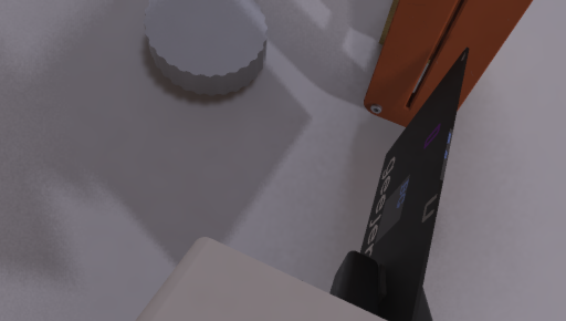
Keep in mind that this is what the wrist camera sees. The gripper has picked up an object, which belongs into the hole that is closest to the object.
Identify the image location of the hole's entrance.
(431, 61)
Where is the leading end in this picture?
(421, 108)
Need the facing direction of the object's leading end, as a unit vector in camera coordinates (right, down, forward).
[0.23, -0.87, 0.43]
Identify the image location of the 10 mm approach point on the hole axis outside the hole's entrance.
(422, 86)
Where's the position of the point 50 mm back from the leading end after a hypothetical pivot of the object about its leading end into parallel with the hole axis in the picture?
(376, 251)
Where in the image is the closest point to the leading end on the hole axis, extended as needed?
(418, 100)
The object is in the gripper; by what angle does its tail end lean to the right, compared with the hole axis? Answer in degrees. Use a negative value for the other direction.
3
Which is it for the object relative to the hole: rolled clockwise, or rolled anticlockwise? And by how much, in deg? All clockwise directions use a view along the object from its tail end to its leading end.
Clockwise, 8 deg
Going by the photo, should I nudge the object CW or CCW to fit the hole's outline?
Nudge it 8° CCW.
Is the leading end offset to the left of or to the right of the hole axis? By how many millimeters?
Right, 1.7 mm
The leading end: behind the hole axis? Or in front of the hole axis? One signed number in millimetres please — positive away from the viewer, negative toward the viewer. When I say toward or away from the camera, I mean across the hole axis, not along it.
3.4
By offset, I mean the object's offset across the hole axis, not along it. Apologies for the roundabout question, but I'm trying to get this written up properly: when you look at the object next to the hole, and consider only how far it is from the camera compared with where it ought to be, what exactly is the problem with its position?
It's too far from the camera
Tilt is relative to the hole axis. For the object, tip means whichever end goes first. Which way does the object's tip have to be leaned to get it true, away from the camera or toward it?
Toward
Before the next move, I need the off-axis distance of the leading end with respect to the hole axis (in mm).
3.8 mm
